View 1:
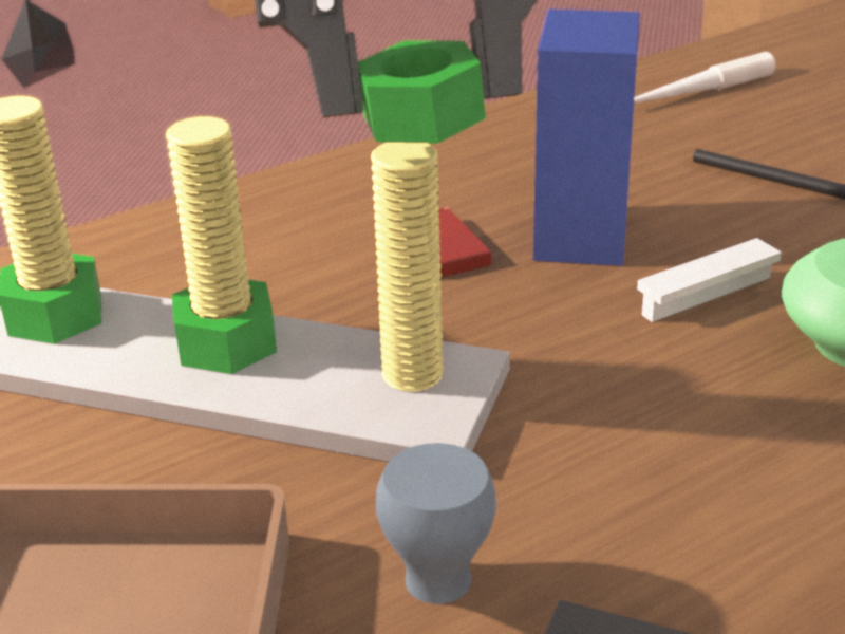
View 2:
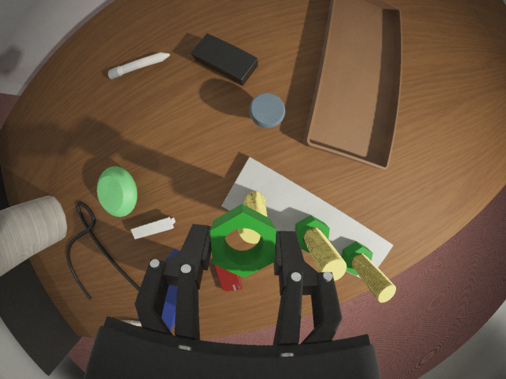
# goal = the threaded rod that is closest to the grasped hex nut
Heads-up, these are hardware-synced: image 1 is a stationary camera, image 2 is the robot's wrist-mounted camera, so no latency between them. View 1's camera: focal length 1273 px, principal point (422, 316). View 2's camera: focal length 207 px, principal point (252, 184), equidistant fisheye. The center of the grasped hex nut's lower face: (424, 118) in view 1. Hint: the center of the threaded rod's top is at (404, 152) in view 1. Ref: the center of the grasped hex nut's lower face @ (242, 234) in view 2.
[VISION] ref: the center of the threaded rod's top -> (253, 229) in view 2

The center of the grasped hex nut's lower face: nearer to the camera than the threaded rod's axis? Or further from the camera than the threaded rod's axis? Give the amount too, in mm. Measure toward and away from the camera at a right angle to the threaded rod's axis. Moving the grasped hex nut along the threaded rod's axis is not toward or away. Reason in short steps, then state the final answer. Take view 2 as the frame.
View 2: leading end at (242, 234), threaded rod at (253, 229)
View 1: leading end at (424, 118), threaded rod at (404, 152)
Let g be the gap along the axis, d the offset away from view 2's camera, and s the offset to the right in view 2
s ≈ -6.0 mm
In view 2 it looks 3.0 mm out along the axis: 0.36 g + 0.93 d + 0.06 s = 3.0
In view 1 it looks 9.6 mm out along the axis: 0.91 g + 0.42 d - 0.03 s = 9.6
Solving: g = 10.6 mm, d = -0.5 mm
=> Nearer, 0.5 mm
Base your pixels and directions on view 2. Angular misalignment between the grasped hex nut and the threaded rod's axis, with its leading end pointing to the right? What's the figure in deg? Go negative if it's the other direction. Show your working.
Leading end at (242, 234)
10 mm back along its center line: (243, 241)
If it were straight, that would be at (241, 241)
The difference has a component of 1.9 px to the right
At about 1.9 px/mm, that's 1.9 / 1.9 = 1.0 mm
Its tail end leans asin(1.0 / 10) = 6° that way, so its leading end points to the left
=> -6
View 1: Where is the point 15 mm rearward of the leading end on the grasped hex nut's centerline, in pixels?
(417, 69)
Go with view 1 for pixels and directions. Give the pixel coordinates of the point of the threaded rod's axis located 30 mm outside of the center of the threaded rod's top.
(400, 54)
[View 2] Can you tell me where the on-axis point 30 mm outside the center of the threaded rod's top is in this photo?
(251, 251)
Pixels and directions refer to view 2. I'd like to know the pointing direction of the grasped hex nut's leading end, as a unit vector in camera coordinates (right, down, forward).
[-0.07, -0.16, 0.98]
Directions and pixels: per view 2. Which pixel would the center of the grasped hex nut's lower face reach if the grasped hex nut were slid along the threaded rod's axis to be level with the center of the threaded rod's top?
(243, 227)
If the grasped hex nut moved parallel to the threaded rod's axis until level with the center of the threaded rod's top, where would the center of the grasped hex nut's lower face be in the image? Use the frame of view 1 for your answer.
(425, 152)
